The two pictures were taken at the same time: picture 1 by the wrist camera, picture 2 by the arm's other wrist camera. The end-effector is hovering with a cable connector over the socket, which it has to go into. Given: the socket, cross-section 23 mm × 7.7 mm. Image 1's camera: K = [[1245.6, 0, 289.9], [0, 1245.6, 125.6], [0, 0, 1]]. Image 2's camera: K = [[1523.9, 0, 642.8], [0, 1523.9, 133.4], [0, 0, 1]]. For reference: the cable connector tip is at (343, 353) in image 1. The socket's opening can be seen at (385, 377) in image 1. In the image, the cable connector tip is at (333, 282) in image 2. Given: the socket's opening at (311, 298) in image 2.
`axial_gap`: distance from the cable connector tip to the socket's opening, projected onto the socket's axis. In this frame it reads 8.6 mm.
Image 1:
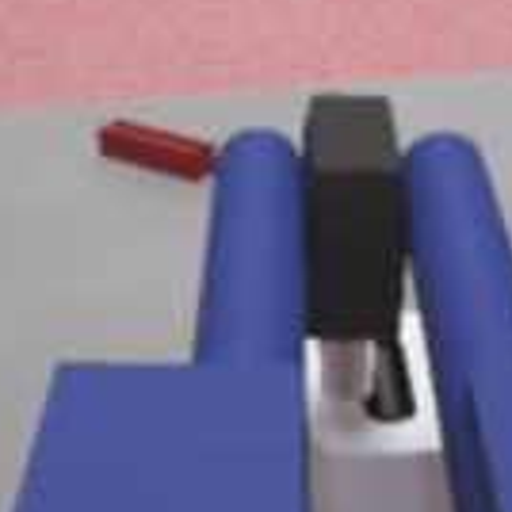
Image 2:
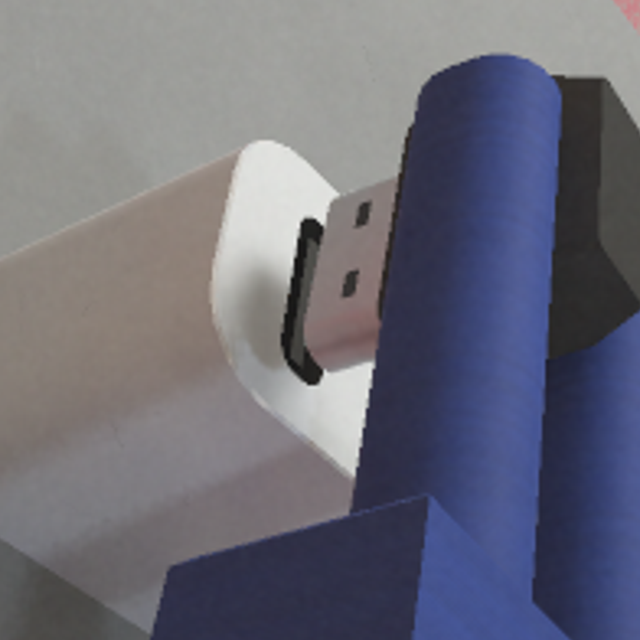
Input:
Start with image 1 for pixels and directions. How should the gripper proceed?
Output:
Tilt the cable connector's back end 4 deg left, pivoting on its tip. Move the cable connector 6.0 mm right and 6.9 mm away from the camera. Then guide it straight in.
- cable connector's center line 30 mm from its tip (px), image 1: (352, 160)
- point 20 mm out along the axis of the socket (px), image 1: (384, 257)
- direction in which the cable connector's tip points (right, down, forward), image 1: [-0.02, 0.92, 0.40]
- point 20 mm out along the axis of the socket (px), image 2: (459, 236)
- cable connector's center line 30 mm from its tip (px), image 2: (585, 200)
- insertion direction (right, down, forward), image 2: [-0.88, 0.37, 0.30]
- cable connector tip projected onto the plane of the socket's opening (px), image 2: (268, 310)
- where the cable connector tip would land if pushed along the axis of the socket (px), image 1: (344, 404)
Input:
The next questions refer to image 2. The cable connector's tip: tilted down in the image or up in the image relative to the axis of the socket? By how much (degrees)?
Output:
up, 4 deg
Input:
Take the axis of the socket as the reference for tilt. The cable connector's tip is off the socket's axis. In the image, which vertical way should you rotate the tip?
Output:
Down
